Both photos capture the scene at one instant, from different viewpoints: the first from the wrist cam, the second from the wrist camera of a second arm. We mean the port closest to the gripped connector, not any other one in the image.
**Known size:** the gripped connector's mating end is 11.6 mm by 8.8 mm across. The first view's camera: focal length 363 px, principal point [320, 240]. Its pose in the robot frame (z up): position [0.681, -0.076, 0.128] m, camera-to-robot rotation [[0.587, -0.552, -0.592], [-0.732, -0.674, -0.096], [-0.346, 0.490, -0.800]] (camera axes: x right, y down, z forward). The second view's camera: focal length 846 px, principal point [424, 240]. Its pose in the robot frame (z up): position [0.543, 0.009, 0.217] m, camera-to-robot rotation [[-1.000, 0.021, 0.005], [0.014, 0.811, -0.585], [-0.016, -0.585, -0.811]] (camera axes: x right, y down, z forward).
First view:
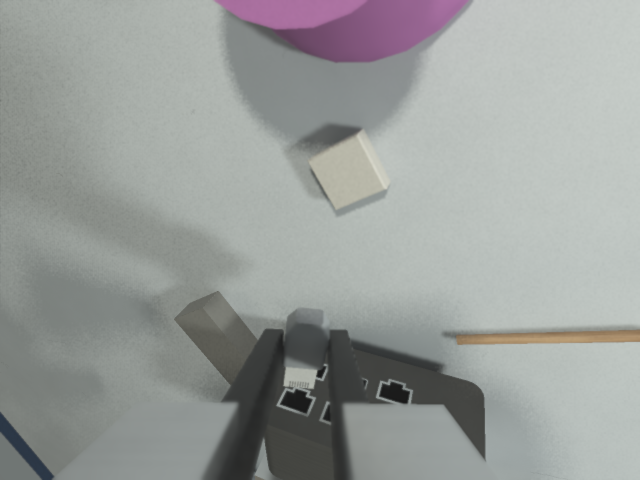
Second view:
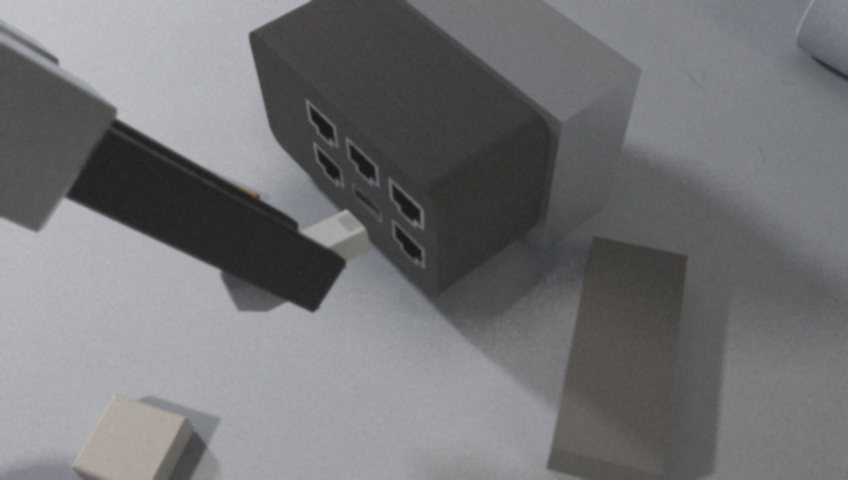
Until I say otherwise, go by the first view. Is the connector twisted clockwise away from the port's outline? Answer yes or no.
No

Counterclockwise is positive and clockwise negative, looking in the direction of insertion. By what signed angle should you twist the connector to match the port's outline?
-20°

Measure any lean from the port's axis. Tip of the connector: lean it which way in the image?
Right

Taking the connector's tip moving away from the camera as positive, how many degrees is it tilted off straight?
4°

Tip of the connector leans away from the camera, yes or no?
Yes

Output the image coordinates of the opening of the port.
[296, 401]

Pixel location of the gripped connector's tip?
[298, 380]

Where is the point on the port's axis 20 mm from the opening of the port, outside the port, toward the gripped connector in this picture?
[294, 369]

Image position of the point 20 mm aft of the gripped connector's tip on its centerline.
[304, 347]

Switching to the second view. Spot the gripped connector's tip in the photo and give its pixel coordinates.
[359, 229]

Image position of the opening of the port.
[406, 204]

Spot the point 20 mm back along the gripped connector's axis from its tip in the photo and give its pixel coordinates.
[289, 263]

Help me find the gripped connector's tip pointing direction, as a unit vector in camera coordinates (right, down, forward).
[0.86, -0.43, 0.29]

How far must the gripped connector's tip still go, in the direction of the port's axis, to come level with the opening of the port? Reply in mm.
14.2 mm

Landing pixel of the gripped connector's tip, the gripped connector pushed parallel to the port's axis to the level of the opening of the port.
[402, 201]

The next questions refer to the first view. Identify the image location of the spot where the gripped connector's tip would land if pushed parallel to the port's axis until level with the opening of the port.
[299, 402]
